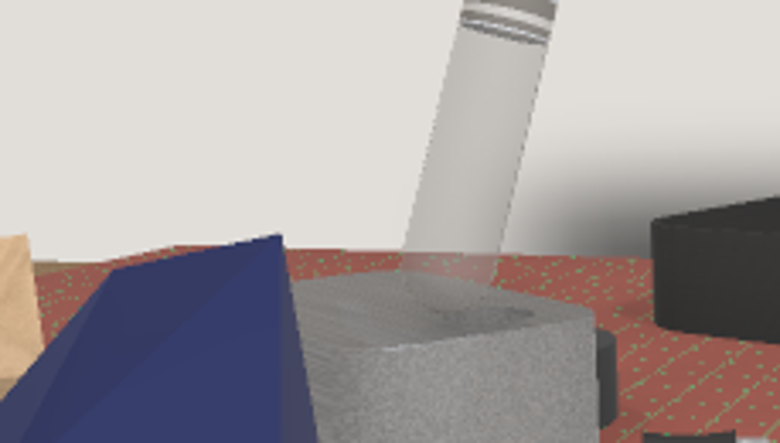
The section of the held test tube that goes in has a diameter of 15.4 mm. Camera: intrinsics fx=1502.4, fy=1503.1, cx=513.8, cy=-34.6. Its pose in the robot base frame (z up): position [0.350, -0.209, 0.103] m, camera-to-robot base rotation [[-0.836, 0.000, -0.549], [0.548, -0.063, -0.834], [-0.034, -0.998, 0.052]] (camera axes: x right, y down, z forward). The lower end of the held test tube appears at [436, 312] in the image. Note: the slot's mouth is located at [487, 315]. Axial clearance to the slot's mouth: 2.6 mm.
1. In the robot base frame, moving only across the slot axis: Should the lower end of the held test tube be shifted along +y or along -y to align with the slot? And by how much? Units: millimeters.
-y, 4 mm

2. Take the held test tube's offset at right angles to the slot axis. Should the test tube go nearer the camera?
No

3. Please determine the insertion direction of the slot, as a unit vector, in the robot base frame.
[0.00, 0.00, -1.00]

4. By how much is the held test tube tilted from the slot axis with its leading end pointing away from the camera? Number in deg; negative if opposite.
-5

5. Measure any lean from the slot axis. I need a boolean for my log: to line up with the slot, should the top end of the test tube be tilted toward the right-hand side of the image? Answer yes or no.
no

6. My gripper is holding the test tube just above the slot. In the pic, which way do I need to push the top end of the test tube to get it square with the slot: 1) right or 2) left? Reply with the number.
2

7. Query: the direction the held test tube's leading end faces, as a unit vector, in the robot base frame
[0.27, -0.07, -0.96]

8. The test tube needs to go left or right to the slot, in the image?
Right

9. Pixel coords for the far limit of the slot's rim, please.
[486, 307]

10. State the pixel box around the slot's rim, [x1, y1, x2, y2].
[440, 306, 534, 324]

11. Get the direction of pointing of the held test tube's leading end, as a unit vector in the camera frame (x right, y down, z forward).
[-0.23, 0.96, -0.14]

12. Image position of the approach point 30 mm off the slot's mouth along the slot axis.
[481, 136]

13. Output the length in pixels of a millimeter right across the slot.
5.9

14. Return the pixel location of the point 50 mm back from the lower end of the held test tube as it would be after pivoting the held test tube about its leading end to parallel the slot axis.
[427, 4]

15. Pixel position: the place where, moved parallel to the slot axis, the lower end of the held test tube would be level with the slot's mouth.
[437, 328]
